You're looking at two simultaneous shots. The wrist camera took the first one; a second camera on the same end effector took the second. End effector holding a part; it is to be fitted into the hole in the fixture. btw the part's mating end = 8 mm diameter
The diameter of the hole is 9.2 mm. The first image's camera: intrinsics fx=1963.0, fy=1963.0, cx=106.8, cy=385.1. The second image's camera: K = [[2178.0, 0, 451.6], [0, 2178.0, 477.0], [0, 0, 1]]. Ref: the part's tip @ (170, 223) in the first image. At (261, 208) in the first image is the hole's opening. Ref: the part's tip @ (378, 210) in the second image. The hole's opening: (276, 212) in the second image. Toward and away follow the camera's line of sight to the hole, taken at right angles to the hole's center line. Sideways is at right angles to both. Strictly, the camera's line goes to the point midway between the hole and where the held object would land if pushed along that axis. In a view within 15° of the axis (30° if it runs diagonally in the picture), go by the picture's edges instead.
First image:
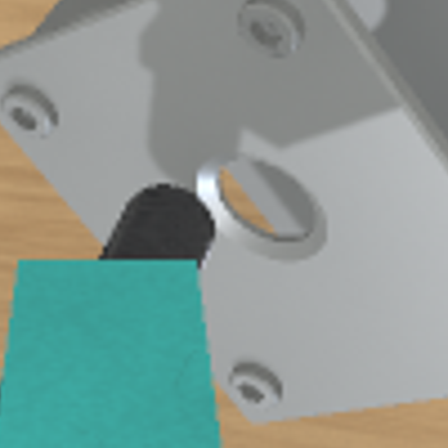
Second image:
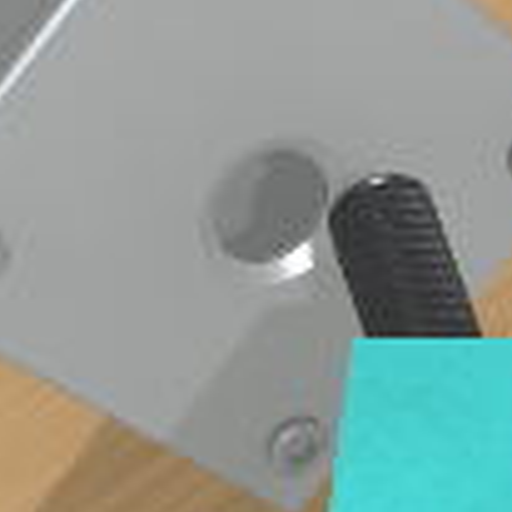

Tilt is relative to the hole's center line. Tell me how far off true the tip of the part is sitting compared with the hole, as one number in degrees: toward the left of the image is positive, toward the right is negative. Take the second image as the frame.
-18.9°
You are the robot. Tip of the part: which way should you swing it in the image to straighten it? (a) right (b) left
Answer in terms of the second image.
b
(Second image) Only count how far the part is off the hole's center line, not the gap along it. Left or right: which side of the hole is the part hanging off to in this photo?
right
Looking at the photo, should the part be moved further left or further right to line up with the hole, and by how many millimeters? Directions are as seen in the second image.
Further left, 5 mm
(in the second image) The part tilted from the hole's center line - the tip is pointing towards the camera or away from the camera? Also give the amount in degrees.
7.1° towards
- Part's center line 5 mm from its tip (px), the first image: (155, 255)
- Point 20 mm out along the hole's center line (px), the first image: (147, 380)
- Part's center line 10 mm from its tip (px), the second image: (415, 314)
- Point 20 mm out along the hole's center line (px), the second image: (405, 351)
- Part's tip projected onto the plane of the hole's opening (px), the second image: (350, 182)
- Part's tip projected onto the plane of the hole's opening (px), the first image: (195, 187)
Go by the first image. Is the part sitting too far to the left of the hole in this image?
Yes
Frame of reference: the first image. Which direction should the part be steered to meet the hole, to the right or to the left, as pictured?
It should be steered to the right.
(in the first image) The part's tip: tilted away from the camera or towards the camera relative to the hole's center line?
Away
